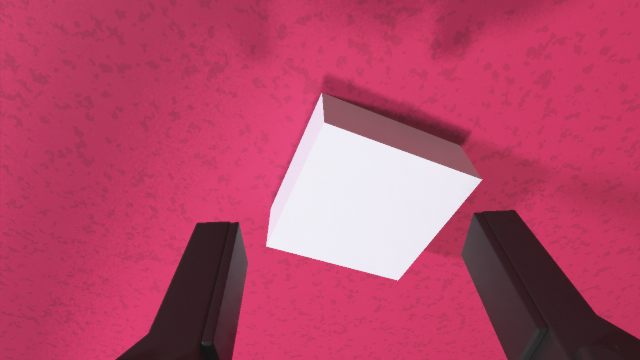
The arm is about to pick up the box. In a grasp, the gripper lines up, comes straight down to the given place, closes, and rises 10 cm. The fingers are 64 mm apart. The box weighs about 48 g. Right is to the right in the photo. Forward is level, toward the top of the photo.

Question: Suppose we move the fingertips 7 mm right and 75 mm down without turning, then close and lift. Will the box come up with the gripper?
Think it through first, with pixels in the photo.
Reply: Open fingertips: [283, 122] and [423, 116]
Their height above the table: 16 mm
Way in: clear.
The fingers overlap it by 14 mm from their tips.
They meet a corner or a slope.
That's too steep for friction to hold.
Answer: No.

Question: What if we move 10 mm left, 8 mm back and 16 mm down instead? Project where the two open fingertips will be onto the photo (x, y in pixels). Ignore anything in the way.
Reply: [225, 224] and [415, 216]
